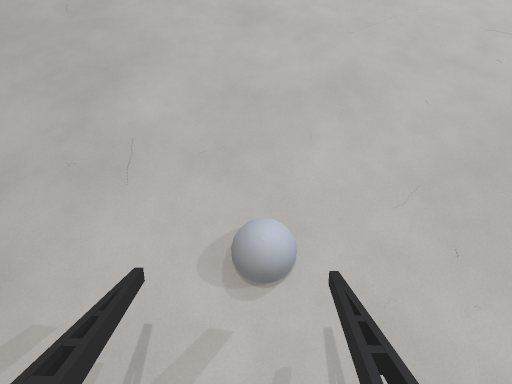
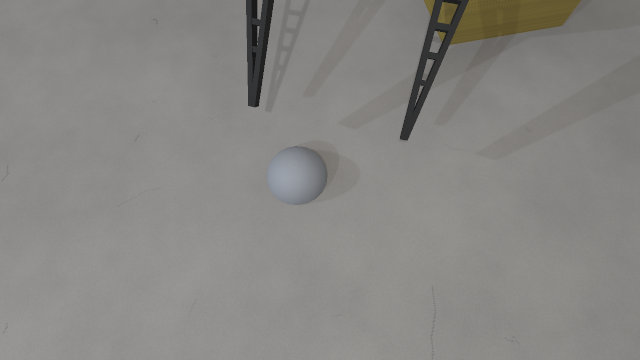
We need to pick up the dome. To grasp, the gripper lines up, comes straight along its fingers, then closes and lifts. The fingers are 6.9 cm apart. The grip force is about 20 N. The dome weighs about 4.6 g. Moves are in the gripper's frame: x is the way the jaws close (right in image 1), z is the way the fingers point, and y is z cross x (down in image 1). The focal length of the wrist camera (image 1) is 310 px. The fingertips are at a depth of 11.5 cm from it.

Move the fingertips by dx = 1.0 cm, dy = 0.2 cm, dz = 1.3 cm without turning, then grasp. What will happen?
The fingers miss it, and close on air.
